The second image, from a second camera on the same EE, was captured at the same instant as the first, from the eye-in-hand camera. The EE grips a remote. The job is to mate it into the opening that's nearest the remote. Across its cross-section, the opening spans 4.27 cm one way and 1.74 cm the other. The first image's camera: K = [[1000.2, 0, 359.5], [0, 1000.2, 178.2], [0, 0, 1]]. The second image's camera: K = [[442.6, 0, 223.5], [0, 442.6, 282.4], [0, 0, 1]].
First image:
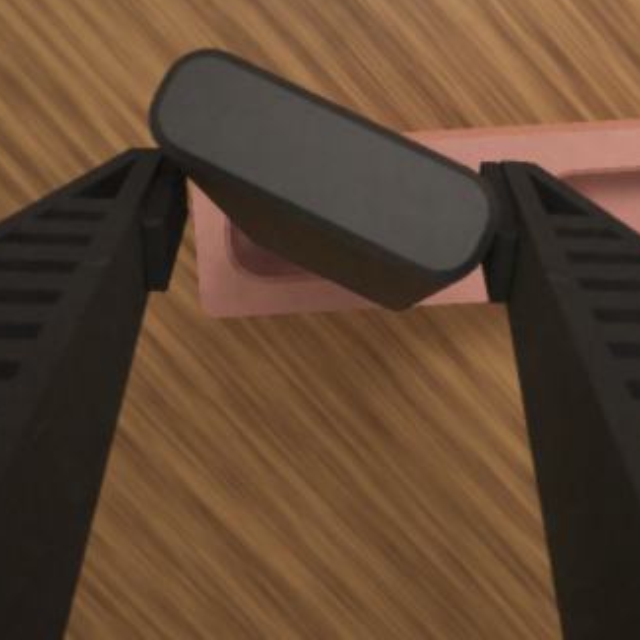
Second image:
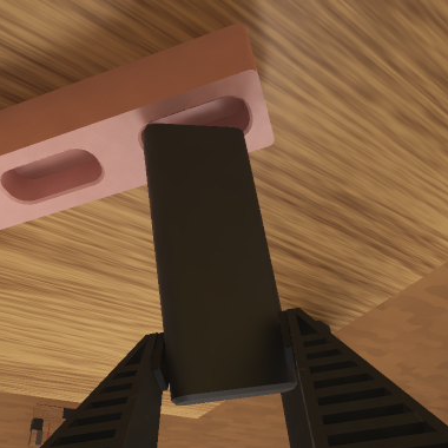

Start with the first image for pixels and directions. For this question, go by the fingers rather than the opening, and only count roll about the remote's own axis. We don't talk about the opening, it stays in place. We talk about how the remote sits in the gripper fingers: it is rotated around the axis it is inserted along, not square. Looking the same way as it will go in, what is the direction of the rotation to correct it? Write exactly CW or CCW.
CCW

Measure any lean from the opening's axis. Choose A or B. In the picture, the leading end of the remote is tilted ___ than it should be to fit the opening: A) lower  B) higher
A

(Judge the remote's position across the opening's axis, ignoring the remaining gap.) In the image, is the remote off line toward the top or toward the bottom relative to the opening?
Toward the bottom

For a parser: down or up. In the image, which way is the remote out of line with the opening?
down

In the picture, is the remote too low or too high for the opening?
It's too low in the picture.

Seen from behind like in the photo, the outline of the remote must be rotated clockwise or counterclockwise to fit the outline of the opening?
counterclockwise

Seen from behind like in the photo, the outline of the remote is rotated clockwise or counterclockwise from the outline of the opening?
clockwise
